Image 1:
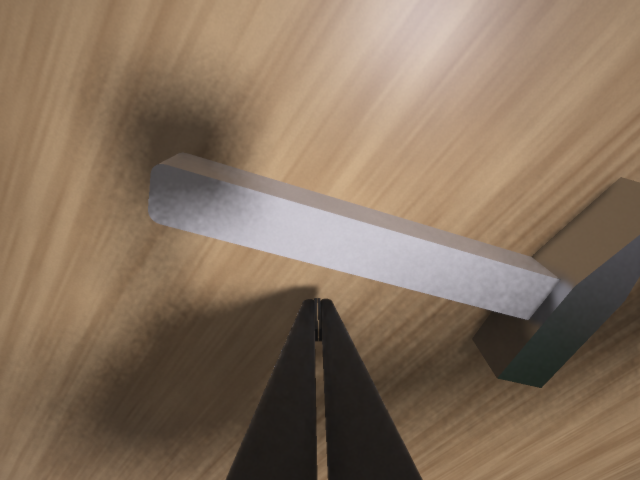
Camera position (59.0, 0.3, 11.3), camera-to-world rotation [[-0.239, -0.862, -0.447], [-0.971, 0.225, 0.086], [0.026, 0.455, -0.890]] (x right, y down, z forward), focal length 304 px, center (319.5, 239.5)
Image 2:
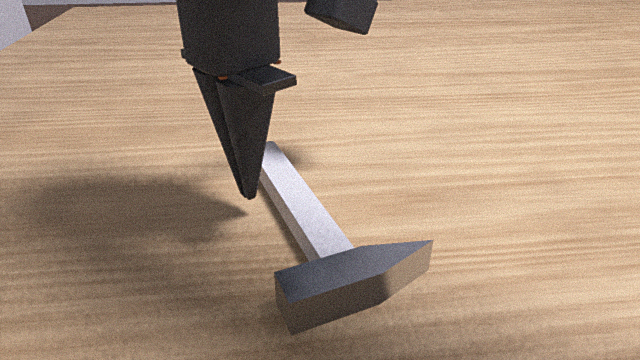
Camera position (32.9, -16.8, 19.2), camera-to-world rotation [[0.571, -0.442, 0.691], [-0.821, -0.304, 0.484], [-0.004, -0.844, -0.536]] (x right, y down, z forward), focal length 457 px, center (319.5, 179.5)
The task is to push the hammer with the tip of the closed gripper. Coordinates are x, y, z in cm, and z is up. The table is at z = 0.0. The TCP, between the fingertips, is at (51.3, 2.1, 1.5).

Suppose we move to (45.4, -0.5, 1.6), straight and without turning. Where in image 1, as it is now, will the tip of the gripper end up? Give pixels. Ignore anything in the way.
(398, 388)

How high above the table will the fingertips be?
1.6 cm

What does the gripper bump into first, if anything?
Nothing
